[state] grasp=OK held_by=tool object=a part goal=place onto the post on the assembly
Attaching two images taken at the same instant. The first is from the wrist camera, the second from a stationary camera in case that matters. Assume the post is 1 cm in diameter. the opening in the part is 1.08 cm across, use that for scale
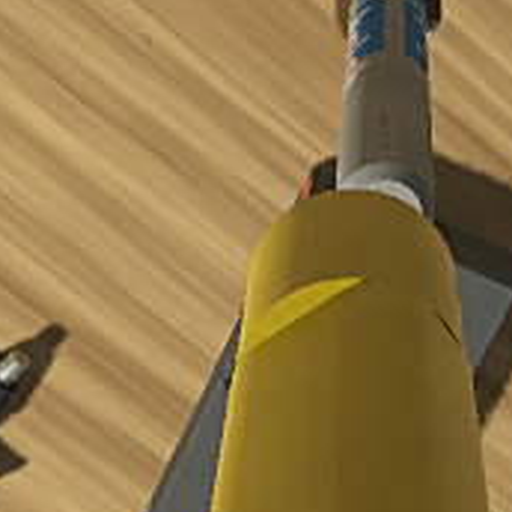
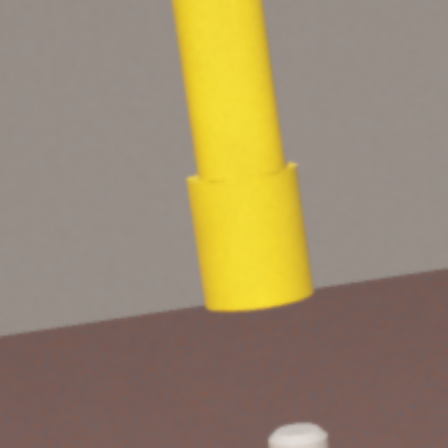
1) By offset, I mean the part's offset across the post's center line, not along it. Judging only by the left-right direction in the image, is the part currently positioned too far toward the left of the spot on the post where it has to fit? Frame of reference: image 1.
Yes
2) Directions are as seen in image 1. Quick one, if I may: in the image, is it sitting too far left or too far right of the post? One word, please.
left
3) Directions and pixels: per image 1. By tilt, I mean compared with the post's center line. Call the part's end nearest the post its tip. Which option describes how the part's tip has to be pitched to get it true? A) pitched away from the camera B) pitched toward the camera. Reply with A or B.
B
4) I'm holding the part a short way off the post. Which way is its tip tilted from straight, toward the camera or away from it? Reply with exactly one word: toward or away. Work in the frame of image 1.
away
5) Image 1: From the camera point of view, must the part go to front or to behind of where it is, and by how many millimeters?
To behind, 3.1 mm
